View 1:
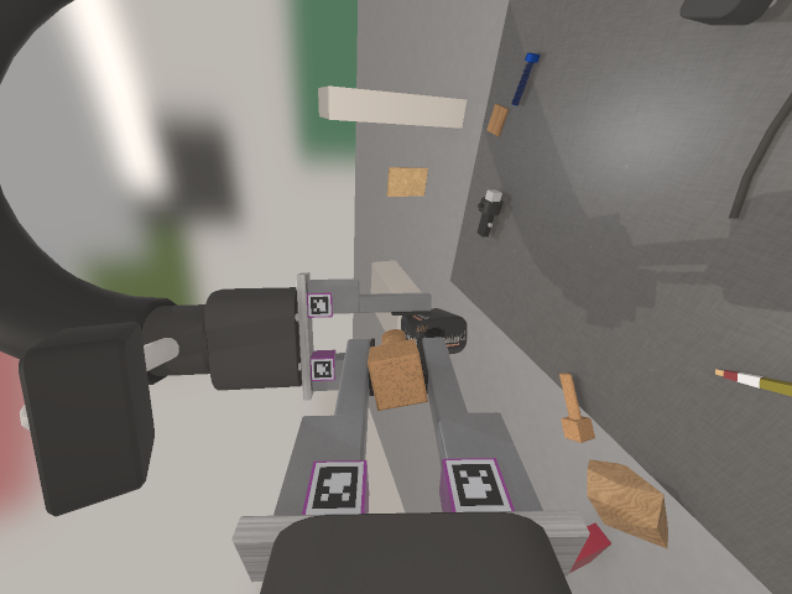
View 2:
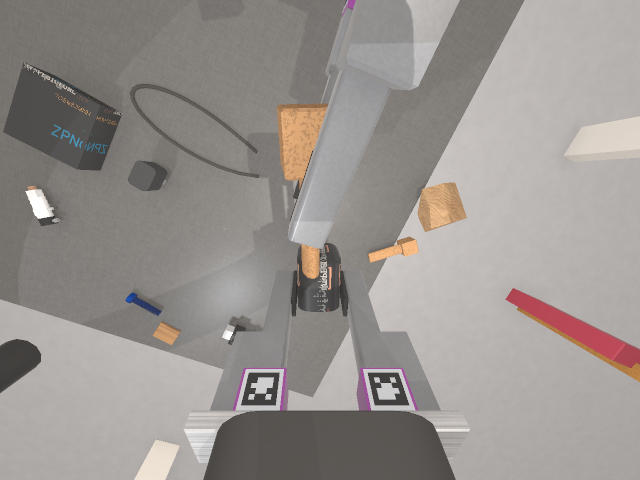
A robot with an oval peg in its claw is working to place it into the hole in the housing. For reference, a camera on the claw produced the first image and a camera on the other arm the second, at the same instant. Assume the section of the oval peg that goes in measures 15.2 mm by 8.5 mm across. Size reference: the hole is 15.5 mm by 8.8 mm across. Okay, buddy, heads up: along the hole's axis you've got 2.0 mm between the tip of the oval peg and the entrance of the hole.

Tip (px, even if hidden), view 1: (393, 335)
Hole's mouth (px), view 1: (435, 334)
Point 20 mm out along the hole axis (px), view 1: (449, 342)
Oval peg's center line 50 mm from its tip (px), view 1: (396, 363)
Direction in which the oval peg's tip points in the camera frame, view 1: [0.00, -0.14, 0.99]
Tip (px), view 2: (310, 270)
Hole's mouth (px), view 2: (314, 253)
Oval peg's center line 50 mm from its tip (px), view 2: (309, 172)
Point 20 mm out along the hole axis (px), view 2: (314, 222)
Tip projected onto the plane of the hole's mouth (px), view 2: (310, 273)
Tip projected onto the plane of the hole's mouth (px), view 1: (392, 334)
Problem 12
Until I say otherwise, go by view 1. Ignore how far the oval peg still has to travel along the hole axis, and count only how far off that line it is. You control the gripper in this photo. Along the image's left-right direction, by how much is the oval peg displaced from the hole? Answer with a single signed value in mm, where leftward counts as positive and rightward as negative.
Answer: +31 mm
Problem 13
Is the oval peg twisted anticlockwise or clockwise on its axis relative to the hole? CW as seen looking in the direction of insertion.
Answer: Anticlockwise
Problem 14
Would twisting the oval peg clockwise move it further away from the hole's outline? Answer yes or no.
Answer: No
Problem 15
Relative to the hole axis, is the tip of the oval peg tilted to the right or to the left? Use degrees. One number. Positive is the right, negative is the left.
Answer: 17
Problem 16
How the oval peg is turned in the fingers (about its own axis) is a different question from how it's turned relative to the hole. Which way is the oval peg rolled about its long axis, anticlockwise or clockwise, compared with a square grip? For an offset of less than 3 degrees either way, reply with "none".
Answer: Anticlockwise
